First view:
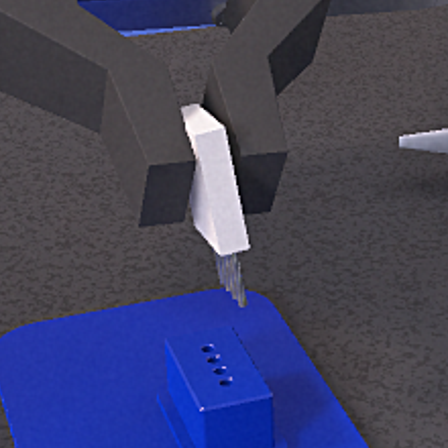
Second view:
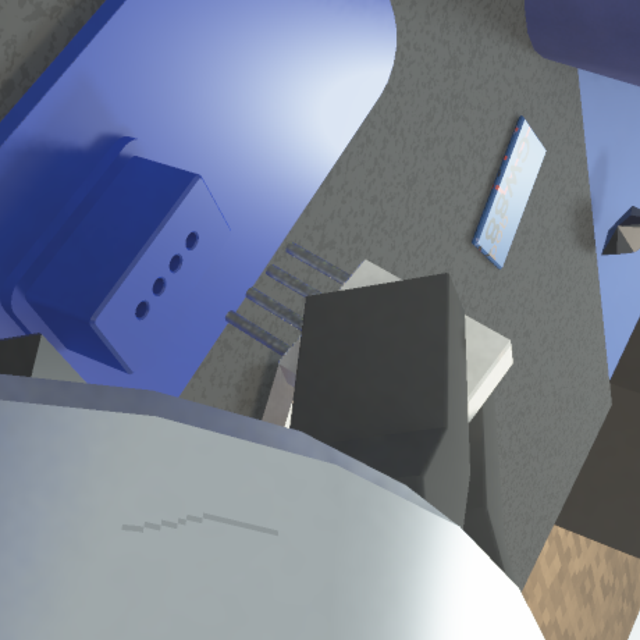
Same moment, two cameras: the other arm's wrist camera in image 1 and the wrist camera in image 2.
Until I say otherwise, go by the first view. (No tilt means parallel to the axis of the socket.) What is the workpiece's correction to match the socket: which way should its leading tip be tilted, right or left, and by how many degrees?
Left, 8.5 degrees

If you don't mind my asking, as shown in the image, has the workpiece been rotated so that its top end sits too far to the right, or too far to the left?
Its top end sits 8.5° too far to the left.

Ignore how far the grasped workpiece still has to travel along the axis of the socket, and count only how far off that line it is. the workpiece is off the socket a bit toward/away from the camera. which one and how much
toward, 0.9 mm

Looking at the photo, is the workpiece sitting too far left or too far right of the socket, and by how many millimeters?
Too far right, 3.2 mm

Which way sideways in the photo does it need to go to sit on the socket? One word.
left

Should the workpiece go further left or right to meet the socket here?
left

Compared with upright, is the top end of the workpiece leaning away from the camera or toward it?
away
